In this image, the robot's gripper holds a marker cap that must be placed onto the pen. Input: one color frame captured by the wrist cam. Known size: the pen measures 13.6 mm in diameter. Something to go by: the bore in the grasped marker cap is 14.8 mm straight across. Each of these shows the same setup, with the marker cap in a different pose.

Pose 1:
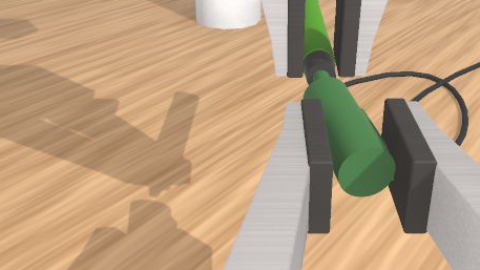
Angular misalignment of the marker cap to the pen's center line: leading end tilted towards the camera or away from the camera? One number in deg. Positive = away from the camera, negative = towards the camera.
-4
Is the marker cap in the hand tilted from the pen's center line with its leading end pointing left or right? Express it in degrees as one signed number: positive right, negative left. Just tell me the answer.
-9
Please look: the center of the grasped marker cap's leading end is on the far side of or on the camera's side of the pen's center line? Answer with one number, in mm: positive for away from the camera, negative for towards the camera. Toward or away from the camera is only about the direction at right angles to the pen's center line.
0.4
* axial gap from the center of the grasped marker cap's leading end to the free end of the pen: 8.9 mm

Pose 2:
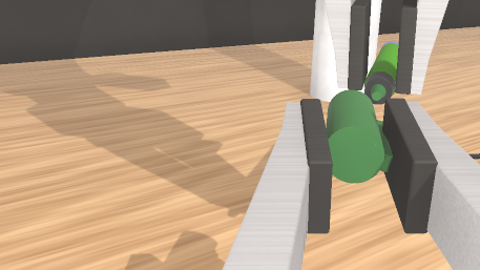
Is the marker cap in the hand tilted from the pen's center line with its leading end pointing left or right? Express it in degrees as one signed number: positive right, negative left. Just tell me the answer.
-8
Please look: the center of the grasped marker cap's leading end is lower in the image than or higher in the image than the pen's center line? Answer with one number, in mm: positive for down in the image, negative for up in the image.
-0.2
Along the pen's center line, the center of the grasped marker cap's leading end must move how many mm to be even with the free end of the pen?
Can't tell exactly when looking along the axis: about 21 to 46 mm. A look from the side would help.

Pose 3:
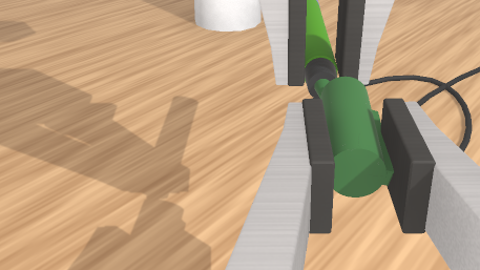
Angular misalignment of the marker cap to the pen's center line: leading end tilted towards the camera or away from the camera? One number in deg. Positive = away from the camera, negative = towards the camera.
-1
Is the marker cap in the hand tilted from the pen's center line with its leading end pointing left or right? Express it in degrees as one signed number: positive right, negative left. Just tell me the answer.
3
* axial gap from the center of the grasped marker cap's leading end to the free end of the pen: 0.7 mm

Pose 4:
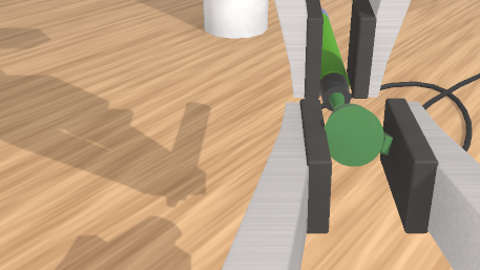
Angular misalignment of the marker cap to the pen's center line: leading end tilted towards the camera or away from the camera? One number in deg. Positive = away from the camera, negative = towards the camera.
27
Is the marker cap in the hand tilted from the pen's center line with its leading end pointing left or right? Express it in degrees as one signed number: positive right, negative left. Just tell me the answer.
0
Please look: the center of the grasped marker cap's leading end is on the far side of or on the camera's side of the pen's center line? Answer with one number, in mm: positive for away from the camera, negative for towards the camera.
-2.0
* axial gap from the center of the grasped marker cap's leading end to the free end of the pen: 20.0 mm

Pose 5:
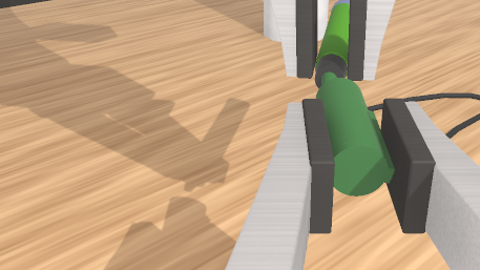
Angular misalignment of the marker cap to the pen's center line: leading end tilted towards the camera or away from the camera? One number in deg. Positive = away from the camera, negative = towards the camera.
-1
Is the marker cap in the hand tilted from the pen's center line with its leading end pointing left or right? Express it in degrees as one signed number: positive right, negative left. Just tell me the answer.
-11
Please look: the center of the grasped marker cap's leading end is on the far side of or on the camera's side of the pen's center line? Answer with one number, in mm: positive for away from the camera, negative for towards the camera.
-1.7
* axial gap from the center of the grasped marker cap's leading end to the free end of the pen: 12.6 mm

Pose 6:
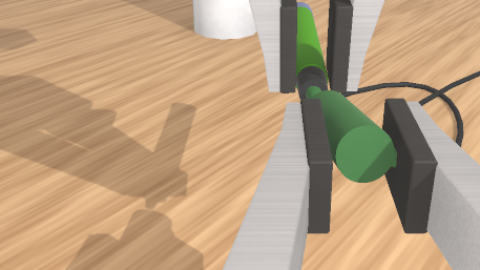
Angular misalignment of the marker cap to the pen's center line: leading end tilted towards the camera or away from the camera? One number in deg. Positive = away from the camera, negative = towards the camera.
10
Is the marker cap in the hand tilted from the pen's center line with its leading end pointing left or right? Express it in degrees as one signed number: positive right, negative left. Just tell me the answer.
-9
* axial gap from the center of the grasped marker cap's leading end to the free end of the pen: 9.3 mm

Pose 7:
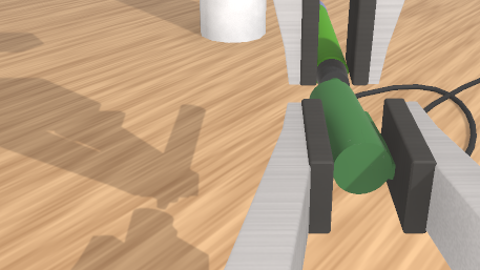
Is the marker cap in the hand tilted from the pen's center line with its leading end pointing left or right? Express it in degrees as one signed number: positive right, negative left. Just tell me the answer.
-4
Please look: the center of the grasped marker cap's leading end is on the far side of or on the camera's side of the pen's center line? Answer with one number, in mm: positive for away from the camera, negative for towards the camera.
-1.0
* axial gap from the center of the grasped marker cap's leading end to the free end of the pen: 6.3 mm

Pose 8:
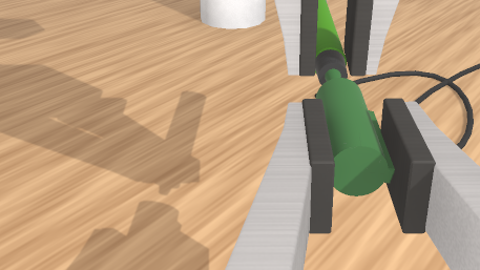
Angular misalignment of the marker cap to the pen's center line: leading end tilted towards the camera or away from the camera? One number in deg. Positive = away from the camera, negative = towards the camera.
0
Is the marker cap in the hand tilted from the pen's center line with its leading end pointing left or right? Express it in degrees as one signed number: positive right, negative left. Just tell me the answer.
0
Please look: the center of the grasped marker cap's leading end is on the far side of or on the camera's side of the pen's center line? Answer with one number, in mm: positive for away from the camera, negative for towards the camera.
0.0
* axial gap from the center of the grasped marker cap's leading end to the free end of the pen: 12.1 mm
